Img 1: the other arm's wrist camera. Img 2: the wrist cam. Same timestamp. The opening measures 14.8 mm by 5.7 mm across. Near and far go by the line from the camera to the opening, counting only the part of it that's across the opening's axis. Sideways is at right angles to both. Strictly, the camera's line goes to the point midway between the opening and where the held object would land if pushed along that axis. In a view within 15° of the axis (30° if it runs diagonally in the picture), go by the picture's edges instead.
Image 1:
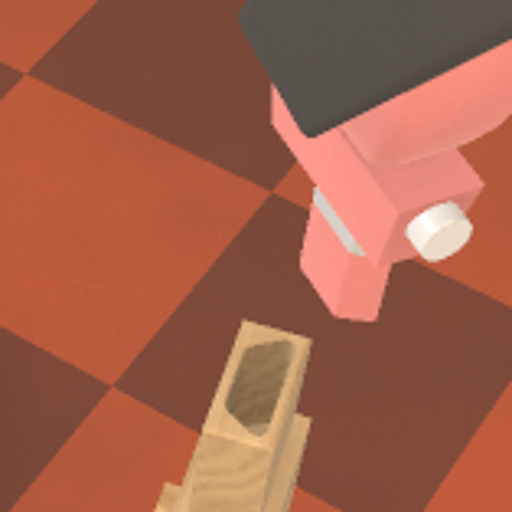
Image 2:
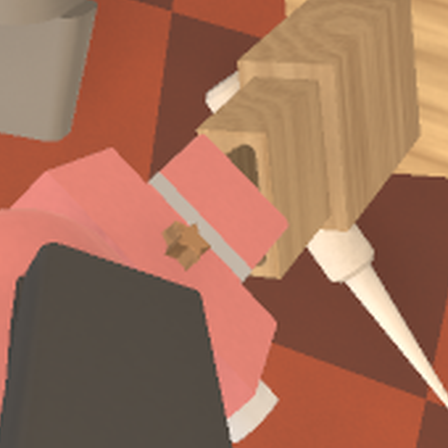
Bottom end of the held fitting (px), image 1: (331, 286)
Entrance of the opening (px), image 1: (258, 382)
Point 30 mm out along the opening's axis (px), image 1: (293, 207)
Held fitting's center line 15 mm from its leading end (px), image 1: (353, 195)
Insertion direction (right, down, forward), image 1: [0.03, 0.60, 0.80]
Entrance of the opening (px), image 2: (237, 205)
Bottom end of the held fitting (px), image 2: (235, 188)
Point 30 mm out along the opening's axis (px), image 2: (121, 330)
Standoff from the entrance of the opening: 11.3 mm
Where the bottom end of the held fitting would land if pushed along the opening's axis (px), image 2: (273, 147)
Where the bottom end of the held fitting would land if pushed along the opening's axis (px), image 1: (317, 348)
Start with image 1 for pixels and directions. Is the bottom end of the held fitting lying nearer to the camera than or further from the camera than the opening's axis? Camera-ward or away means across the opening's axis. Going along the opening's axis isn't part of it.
Further
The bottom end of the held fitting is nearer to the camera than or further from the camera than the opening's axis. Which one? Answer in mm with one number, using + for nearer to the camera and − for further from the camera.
-6.9
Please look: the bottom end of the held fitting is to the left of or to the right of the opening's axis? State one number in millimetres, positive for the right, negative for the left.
5.8
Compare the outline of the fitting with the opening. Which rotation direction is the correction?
Clockwise
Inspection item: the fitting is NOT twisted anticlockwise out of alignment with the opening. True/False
False
